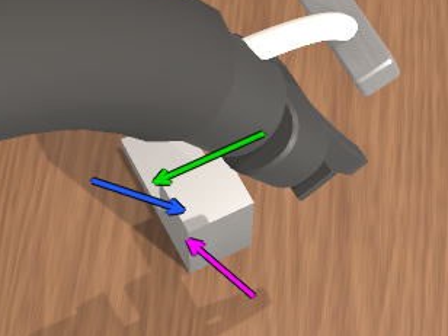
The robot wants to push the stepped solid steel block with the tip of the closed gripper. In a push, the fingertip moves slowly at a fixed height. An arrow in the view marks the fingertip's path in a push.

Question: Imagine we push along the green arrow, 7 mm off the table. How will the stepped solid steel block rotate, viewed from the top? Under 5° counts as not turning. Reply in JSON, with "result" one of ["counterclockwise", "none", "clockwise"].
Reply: {"result": "counterclockwise"}
